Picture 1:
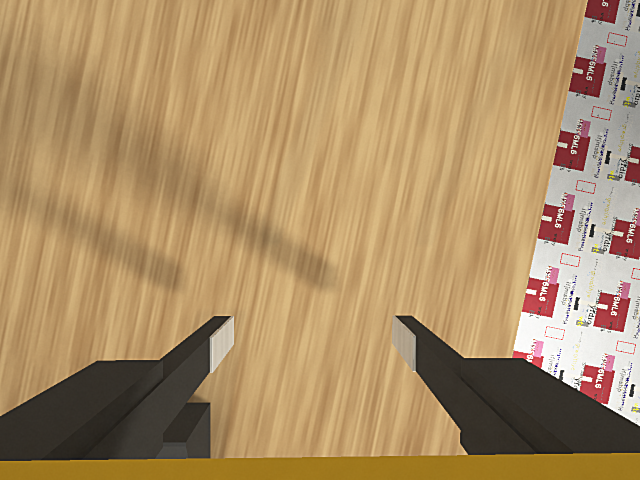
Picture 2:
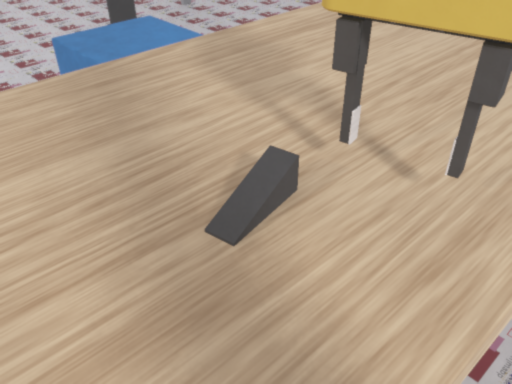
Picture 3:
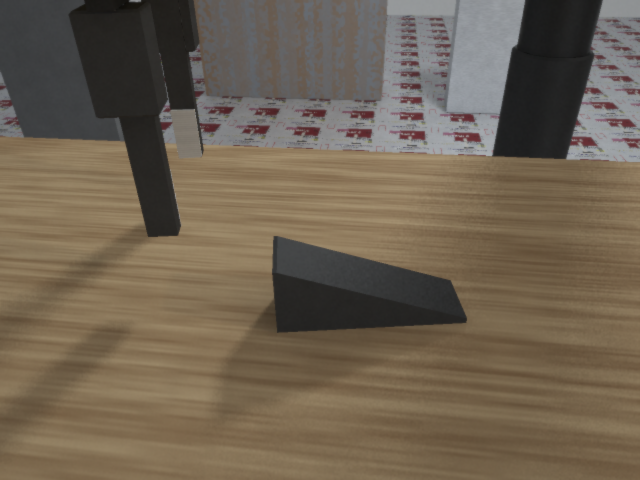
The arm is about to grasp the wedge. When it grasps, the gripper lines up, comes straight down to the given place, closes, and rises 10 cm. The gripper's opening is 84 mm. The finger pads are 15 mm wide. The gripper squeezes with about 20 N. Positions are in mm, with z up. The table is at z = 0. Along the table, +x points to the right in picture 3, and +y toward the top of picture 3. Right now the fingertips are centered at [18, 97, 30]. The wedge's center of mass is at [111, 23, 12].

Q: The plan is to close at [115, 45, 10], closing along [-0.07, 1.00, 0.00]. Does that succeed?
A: Yes.
